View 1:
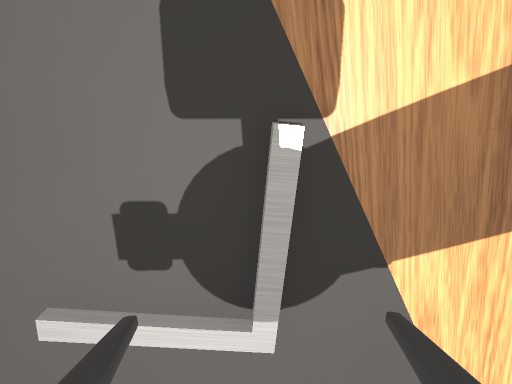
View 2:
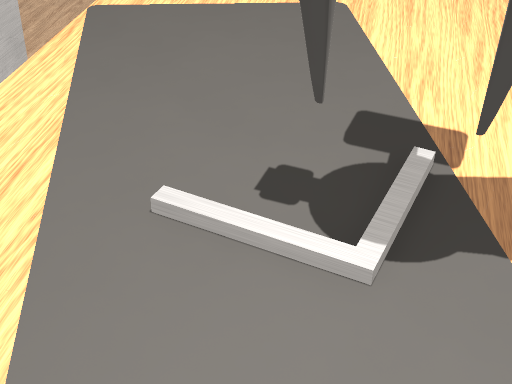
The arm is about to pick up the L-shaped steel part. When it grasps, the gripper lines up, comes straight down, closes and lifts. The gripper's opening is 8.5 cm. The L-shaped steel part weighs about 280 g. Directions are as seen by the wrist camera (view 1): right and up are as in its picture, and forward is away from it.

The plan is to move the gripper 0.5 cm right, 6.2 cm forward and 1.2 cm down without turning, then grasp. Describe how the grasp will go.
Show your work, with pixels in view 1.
Open fingertips: (192, 292) and (343, 290)
Their height above the table: 0.6 cm
Way in: clear.
The fingers overlap it by 0.4 cm from their tips.
Width at the pads: 1.4 cm
Once gripped, the pads press on it about 5° from head-on.
Weight: about 280 g
Center of mass: (211, 289), 3.2 cm horizontally from the middle of where it's gripped
The pads can hold that.
Answer: It's held firmly, and lifts cleanly.

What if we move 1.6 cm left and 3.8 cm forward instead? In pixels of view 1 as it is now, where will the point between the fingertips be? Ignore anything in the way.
(227, 282)

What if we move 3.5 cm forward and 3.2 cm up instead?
(260, 216)
